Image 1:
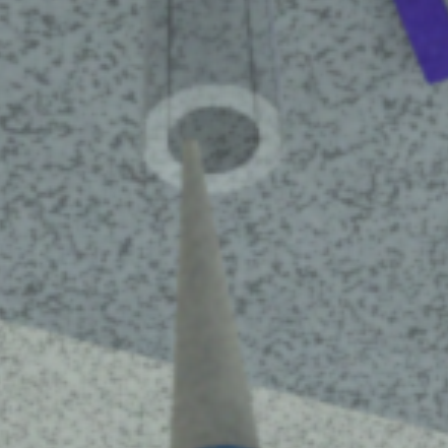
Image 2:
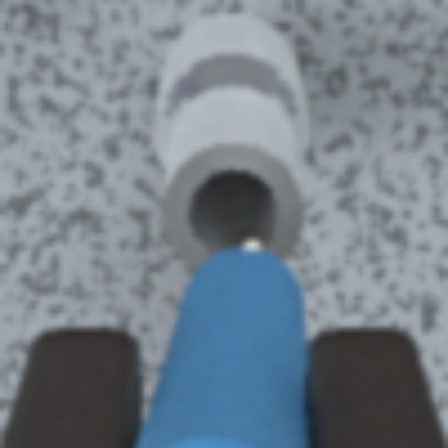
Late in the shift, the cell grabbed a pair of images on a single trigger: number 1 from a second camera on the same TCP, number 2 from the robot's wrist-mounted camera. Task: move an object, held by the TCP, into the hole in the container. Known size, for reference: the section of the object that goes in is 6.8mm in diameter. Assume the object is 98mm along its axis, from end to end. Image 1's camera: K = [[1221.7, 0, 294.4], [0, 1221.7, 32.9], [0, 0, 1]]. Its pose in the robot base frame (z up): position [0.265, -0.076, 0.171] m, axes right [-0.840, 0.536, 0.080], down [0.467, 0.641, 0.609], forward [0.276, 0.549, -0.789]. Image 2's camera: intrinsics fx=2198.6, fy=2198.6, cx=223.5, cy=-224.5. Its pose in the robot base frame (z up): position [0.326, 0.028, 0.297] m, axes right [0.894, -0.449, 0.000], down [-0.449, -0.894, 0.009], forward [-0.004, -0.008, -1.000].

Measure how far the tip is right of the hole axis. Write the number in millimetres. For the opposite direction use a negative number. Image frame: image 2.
2
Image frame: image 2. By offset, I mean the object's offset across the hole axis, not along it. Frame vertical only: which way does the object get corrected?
Toward the top
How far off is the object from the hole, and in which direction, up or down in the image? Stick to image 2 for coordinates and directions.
3 mm down
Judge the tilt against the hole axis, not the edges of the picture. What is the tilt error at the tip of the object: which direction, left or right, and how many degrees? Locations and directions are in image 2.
Right, 2°
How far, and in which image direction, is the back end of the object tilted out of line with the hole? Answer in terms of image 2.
2° to the left
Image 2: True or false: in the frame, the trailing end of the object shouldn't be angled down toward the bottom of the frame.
False
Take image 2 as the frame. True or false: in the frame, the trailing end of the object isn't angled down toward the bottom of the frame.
True
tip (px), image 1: (190, 143)
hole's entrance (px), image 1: (213, 140)
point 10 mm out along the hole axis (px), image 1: (216, 219)
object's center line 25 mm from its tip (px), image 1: (209, 385)
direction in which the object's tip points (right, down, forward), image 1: [-0.12, -0.66, 0.74]
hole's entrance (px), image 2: (233, 213)
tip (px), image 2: (252, 247)
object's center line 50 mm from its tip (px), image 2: (237, 351)
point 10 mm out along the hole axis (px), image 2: (233, 236)
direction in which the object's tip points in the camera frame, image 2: [0.03, 0.06, 1.00]
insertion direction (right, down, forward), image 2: [0.00, -0.01, 1.00]
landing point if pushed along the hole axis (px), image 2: (252, 241)
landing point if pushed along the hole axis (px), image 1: (190, 122)
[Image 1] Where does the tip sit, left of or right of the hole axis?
left
